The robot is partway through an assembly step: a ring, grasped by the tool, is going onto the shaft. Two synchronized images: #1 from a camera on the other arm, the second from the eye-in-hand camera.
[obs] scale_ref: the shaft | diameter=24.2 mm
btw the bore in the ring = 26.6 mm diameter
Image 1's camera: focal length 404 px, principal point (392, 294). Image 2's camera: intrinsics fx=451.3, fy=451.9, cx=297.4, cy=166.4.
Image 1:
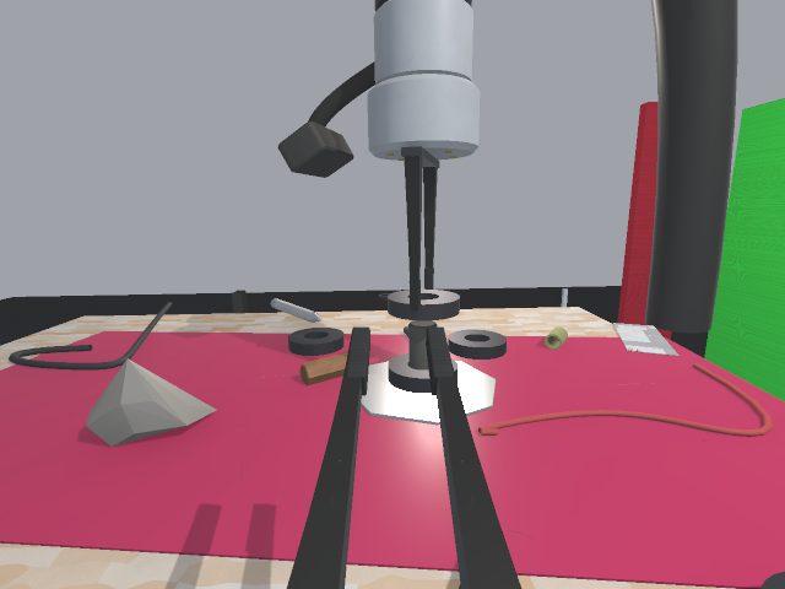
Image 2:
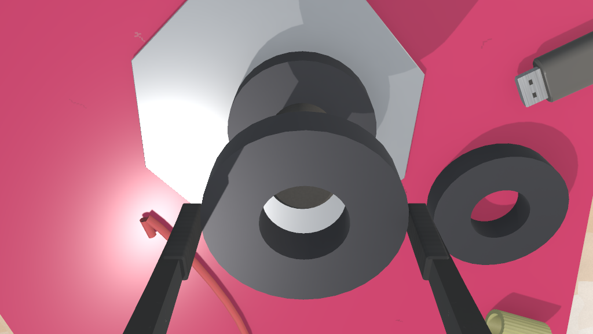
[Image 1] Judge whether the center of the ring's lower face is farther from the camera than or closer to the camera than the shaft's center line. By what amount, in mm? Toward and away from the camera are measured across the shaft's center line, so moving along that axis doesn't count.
0 mm
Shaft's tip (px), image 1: (422, 322)
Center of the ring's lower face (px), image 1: (423, 311)
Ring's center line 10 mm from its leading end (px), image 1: (423, 299)
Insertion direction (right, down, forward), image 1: [0.01, 0.98, 0.21]
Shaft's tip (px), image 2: (302, 182)
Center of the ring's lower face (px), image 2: (303, 199)
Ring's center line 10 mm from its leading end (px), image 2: (304, 218)
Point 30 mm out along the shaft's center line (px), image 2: (303, 239)
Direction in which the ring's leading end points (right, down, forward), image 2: [0.00, -0.50, 0.87]
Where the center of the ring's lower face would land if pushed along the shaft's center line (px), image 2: (303, 183)
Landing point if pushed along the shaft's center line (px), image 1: (423, 322)
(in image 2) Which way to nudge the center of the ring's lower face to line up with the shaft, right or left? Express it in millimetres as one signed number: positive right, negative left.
0
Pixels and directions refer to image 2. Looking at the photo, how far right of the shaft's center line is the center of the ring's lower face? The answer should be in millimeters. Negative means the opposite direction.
0
